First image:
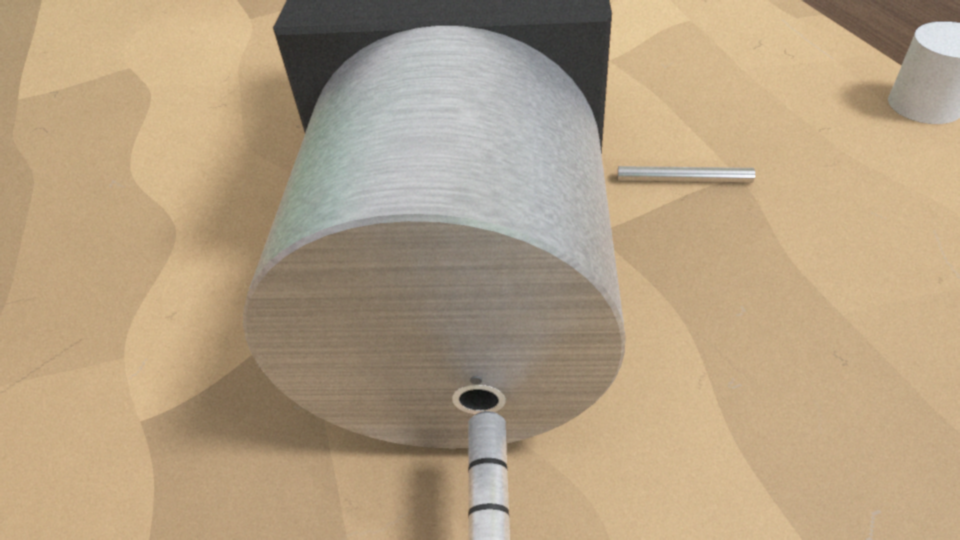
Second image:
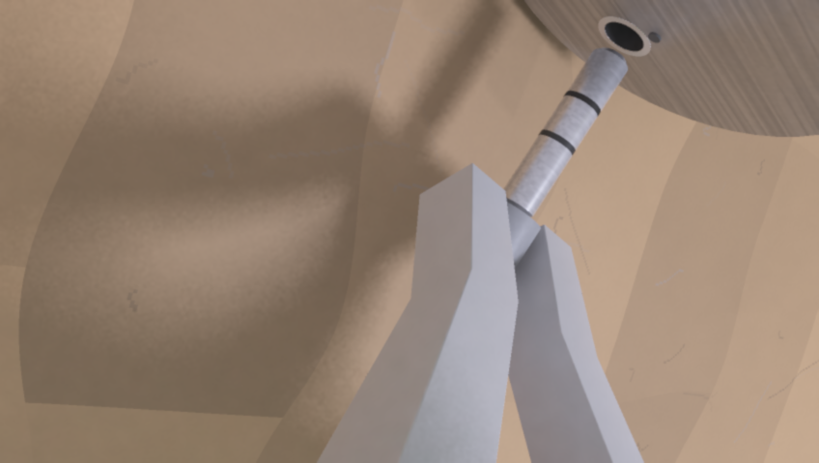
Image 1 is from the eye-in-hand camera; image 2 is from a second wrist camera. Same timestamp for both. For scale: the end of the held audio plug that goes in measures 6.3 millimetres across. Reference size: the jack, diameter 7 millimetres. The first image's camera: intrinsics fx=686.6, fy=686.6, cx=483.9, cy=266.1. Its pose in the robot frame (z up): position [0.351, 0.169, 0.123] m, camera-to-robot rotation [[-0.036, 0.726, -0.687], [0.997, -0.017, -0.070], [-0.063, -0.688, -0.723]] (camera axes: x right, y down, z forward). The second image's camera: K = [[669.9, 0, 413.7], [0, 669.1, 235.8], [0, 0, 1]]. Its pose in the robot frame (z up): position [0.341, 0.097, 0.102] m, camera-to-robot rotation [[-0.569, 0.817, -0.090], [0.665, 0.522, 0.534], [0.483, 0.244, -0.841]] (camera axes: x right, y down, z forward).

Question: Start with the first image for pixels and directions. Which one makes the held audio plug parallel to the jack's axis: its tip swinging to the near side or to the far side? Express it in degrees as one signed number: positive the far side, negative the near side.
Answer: 1.2

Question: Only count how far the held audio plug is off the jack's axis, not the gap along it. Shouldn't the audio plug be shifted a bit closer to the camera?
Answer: Yes

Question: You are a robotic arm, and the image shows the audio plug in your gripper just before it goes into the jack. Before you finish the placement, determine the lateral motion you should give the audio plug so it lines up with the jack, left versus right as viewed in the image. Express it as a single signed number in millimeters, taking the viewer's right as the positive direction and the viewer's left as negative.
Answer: -1.5 mm

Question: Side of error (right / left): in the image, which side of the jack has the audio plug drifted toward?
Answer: Right

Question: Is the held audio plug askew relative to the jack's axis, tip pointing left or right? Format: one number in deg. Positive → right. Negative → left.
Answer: -2.9

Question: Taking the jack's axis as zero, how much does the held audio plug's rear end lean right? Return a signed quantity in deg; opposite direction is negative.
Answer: 2.9
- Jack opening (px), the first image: [478, 399]
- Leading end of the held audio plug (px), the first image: [486, 417]
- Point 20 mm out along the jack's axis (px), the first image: [473, 511]
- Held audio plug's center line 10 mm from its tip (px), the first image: [487, 472]
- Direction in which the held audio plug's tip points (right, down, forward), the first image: [-0.02, -0.74, 0.67]
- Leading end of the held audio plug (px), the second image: [613, 56]
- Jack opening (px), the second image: [624, 36]
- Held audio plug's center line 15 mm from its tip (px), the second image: [563, 133]
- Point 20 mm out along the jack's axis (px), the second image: [554, 137]
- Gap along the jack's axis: 2.7 mm
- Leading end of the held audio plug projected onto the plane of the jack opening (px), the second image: [622, 42]
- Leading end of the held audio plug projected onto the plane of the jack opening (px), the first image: [487, 403]
